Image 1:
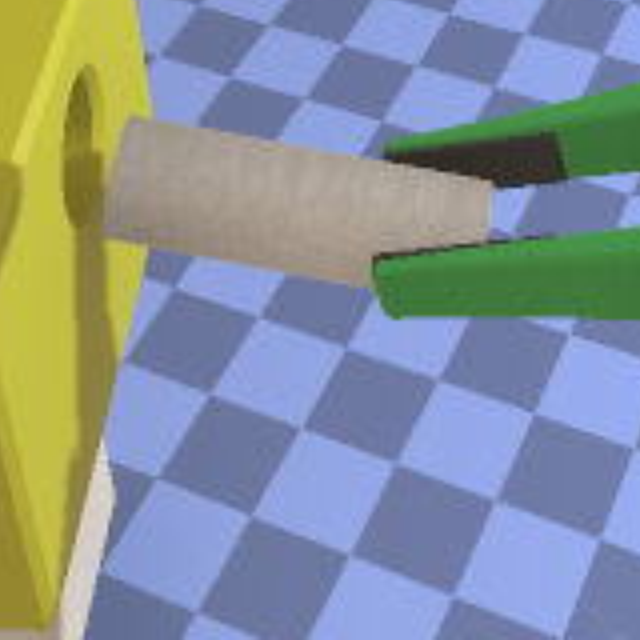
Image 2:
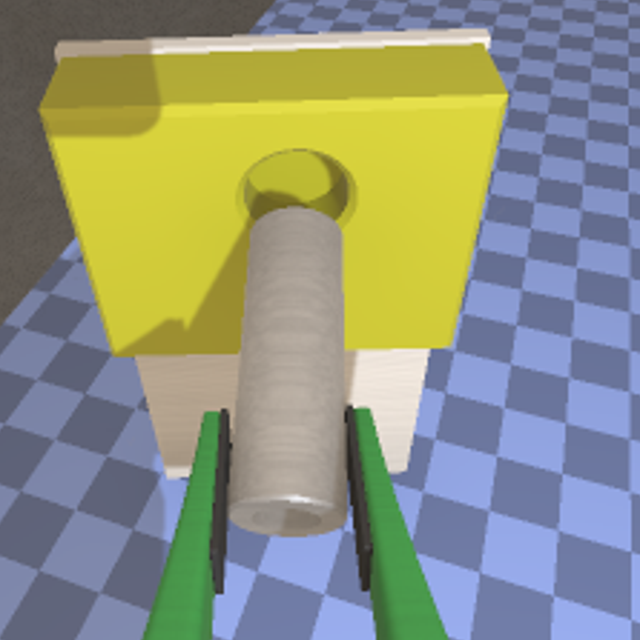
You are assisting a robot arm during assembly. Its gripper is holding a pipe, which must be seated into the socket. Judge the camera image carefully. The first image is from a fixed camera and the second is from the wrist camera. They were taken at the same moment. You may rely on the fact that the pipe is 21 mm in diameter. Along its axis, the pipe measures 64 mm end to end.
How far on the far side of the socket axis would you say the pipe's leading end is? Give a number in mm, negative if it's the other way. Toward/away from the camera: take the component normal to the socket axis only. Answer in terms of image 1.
4.7

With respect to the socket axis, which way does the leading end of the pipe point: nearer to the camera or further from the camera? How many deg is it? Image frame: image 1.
Nearer, 4.2°

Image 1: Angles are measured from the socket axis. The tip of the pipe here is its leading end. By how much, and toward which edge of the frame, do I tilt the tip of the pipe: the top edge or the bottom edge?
9.0° toward the bottom edge

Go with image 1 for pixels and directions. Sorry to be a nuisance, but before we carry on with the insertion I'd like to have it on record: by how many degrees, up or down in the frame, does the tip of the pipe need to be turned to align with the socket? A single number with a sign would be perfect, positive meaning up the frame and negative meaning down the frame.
-9.0°

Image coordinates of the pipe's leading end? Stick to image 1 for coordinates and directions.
(119, 176)

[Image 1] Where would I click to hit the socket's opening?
(84, 145)

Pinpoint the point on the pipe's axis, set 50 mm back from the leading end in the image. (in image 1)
(404, 229)

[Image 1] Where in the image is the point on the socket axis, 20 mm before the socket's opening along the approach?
(199, 147)

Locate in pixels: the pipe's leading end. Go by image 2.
(296, 238)

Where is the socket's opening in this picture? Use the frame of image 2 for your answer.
(296, 200)

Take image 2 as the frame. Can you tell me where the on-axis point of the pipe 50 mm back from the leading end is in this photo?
(289, 444)

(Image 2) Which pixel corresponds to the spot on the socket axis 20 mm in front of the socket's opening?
(300, 260)

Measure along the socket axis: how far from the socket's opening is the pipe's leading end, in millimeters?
5.3 mm

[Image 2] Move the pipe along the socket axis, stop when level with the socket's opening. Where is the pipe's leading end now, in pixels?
(295, 224)

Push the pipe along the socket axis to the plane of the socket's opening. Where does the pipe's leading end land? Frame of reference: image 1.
(88, 175)
